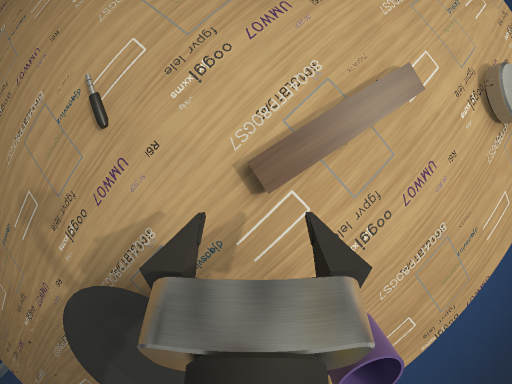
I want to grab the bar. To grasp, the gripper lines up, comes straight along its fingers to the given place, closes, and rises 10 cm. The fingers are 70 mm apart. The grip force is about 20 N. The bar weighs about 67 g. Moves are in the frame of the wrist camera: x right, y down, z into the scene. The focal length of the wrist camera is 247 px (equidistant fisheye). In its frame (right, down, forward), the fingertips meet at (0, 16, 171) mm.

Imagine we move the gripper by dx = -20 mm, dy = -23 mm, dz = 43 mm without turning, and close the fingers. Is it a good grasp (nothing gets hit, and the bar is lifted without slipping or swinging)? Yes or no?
No

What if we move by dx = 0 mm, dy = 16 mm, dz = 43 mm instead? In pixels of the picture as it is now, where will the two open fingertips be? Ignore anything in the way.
(215, 228) and (295, 228)

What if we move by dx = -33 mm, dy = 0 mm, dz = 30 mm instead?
(175, 210) and (258, 211)
